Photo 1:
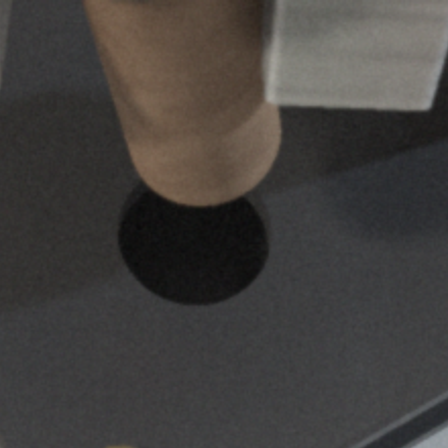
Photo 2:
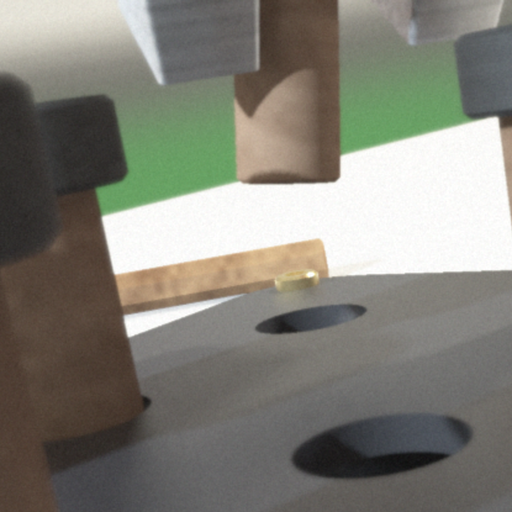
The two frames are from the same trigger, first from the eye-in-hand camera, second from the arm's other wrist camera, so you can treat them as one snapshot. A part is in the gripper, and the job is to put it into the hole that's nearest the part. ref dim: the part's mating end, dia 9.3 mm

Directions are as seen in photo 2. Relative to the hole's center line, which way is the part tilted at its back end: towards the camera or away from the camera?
Away
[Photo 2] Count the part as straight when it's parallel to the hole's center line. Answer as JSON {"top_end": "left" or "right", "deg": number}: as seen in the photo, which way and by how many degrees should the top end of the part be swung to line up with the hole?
{"top_end": "left", "deg": 9}
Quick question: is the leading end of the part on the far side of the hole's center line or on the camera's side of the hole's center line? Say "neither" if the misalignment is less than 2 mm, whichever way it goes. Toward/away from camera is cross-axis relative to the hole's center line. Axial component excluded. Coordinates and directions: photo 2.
neither
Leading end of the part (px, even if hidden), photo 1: (205, 138)
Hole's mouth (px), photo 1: (194, 232)
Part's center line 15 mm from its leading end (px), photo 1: (176, 7)
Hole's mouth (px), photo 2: (310, 318)
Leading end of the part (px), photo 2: (289, 183)
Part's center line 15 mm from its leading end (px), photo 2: (285, 7)
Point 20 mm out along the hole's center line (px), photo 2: (272, 99)
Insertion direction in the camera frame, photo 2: [0.16, 0.96, 0.24]
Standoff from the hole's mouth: 1.26 cm
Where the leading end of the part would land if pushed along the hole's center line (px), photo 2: (313, 319)
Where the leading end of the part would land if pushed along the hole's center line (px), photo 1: (195, 223)
